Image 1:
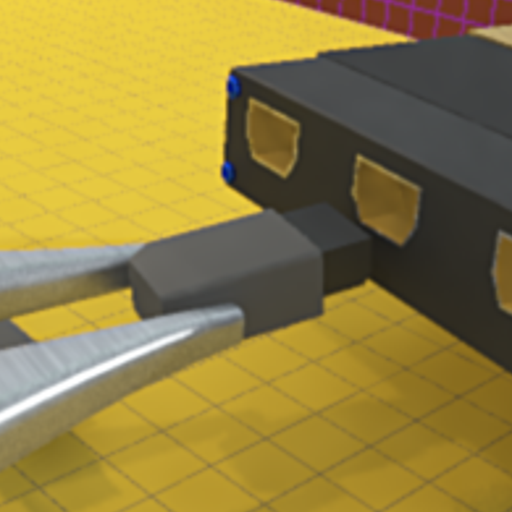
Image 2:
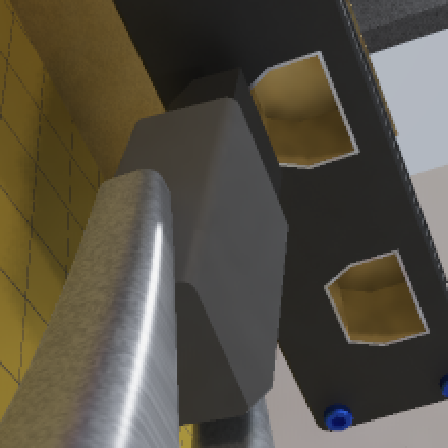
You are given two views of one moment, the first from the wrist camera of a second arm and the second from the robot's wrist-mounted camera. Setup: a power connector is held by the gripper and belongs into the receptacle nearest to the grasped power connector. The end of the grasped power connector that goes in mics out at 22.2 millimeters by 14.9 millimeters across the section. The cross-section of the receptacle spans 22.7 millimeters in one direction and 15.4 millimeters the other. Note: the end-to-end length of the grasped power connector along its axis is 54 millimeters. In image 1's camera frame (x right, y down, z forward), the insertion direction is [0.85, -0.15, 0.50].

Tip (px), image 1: (349, 245)
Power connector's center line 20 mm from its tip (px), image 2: (207, 195)
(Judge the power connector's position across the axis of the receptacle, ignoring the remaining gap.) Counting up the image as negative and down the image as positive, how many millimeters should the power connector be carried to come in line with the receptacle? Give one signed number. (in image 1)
-8.3 mm
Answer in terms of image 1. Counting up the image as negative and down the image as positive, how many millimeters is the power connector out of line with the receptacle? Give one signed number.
+8.3 mm
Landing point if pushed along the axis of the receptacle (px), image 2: (222, 114)
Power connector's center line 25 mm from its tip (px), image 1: (258, 271)
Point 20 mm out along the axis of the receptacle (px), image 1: (317, 217)
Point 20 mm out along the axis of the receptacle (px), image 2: (311, 186)
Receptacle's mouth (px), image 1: (384, 203)
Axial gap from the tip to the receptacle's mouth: 4.8 mm
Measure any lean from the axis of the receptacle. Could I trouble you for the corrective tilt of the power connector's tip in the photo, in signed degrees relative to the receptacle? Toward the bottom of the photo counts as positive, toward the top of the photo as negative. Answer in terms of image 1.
+4°
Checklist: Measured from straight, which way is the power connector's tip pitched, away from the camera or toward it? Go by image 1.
The tip is pitched 10° toward the camera.
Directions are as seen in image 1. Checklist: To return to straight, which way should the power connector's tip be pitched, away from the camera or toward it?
The tip should be pitched 10° away from the camera.
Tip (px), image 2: (223, 129)
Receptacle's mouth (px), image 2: (297, 116)
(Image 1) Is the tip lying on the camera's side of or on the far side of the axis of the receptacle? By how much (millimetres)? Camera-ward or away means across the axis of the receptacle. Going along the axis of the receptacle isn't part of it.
11.3 mm to the far side
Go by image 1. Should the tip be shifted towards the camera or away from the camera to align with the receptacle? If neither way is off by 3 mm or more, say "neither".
Towards
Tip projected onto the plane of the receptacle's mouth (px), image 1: (364, 242)
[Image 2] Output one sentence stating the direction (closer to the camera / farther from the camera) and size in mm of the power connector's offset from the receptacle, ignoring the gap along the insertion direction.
The power connector is 2.6 mm closer to the camera.
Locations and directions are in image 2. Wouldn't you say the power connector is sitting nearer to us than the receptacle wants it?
Yes
